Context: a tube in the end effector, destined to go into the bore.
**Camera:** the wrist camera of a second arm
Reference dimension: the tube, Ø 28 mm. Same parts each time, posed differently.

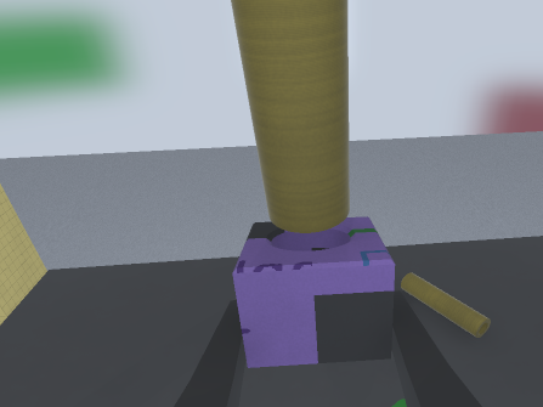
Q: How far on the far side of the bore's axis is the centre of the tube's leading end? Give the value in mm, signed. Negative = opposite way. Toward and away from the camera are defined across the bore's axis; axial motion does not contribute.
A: 0

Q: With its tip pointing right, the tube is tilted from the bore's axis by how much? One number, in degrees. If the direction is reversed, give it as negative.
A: 2
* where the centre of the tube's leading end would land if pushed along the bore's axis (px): (310, 235)

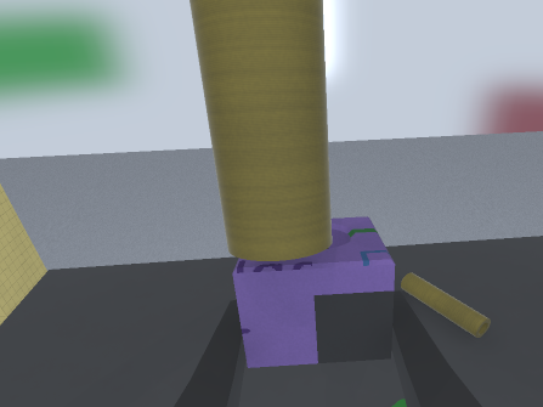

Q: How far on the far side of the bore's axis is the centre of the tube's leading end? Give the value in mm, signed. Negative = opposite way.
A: -32

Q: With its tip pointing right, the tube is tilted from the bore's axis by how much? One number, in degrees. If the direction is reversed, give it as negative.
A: 0
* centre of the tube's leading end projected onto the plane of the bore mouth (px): (283, 272)

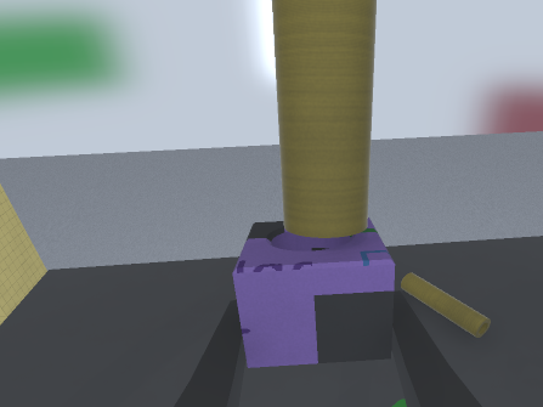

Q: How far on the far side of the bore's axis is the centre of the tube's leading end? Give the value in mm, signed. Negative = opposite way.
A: -5

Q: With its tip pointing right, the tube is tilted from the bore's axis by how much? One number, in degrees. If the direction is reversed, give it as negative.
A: -2
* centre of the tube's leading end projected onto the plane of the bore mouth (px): (326, 239)

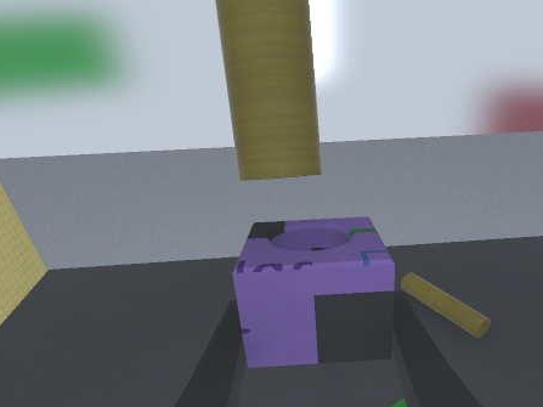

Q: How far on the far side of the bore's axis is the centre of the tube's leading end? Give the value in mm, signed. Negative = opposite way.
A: 4

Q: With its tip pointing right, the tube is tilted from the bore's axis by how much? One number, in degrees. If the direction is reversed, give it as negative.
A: 1
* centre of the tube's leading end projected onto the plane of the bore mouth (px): (286, 233)
